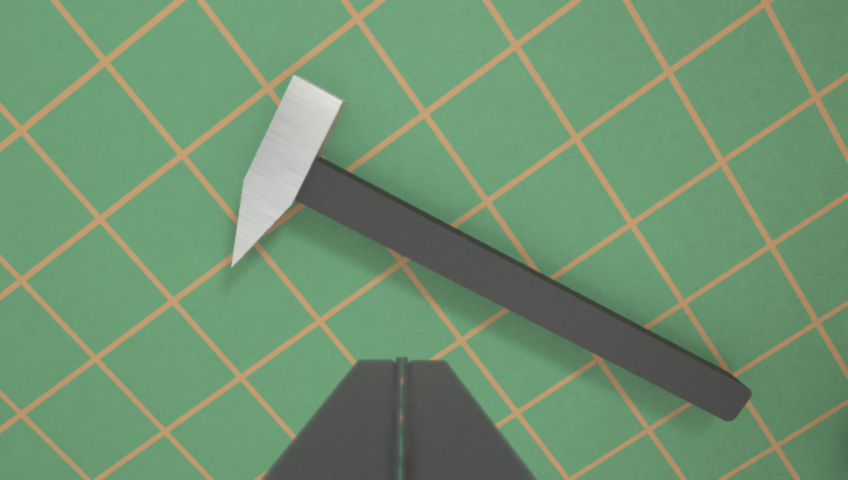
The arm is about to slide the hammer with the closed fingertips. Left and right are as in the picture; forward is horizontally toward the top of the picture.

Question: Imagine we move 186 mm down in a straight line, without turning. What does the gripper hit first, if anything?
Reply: The hammer
